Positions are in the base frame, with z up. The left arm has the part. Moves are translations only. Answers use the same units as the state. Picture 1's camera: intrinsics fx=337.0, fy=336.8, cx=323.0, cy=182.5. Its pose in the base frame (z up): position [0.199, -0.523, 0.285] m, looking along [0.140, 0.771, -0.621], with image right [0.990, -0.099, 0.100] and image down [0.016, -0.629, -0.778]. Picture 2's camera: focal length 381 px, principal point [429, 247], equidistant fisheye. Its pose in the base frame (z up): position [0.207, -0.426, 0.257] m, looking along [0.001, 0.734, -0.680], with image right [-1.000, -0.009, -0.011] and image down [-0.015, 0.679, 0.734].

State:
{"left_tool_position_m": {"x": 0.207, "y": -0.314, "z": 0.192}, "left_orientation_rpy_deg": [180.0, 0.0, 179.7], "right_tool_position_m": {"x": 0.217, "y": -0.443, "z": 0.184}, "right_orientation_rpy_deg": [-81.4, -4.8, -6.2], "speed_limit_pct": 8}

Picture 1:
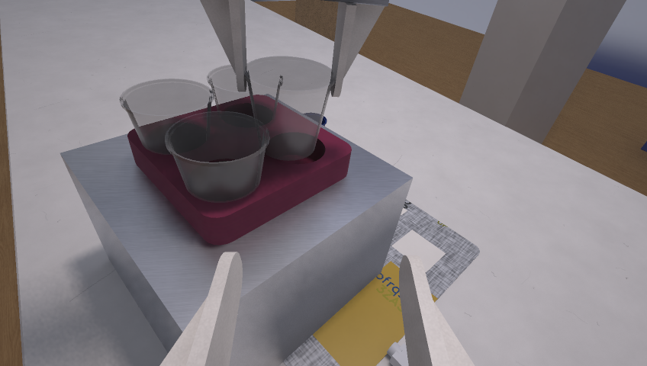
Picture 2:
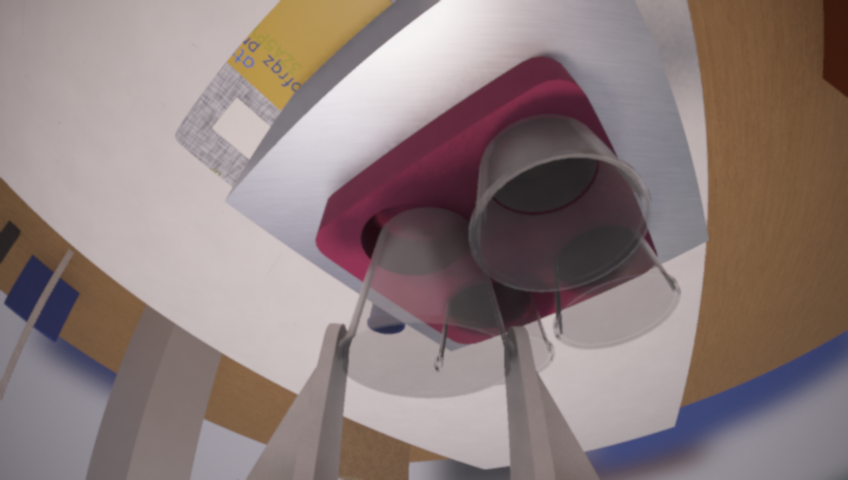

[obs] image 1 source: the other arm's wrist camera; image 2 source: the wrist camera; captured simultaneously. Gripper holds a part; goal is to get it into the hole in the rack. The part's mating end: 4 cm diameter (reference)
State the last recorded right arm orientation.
[-81.4, -4.8, -6.2]

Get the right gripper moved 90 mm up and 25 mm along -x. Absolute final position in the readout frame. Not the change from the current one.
{"x": 0.192, "y": -0.443, "z": 0.274}

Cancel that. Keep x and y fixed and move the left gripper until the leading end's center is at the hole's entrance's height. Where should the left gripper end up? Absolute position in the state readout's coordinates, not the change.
{"x": 0.207, "y": -0.314, "z": 0.188}
